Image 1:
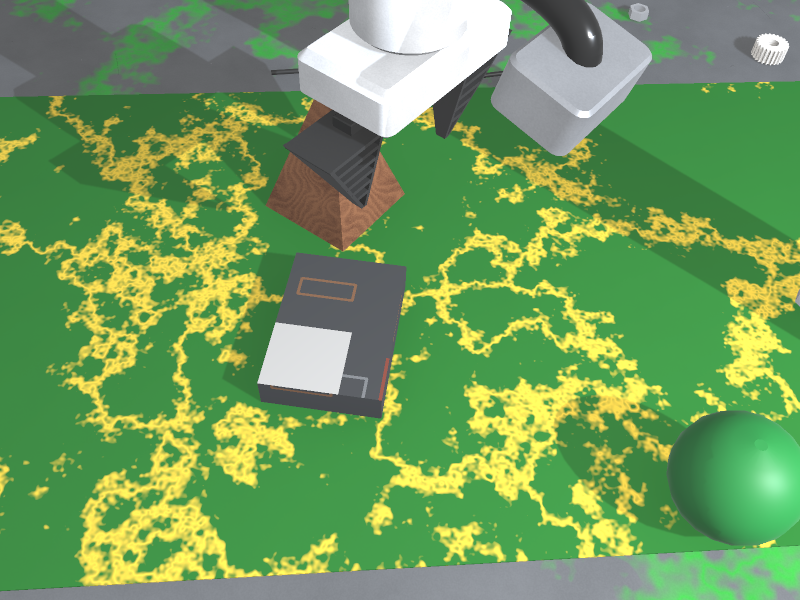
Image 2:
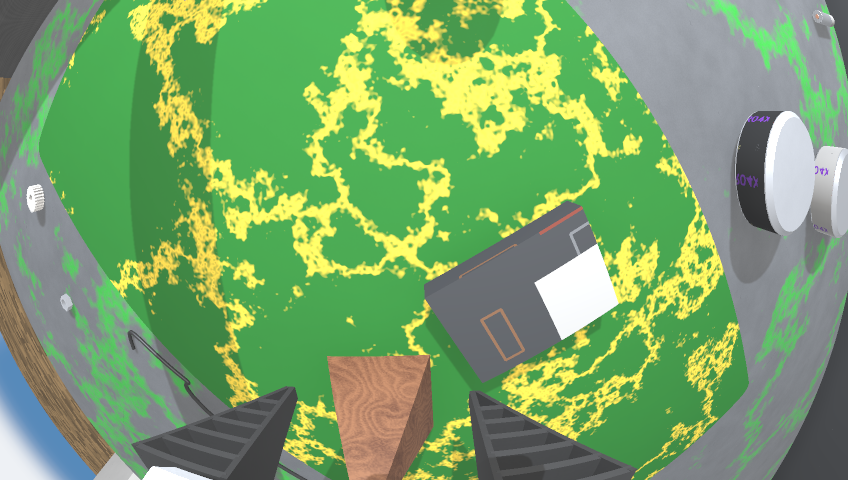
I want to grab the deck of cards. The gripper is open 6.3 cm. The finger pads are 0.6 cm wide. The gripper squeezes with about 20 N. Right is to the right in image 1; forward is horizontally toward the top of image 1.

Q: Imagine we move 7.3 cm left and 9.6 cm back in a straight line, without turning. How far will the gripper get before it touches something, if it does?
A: All the way
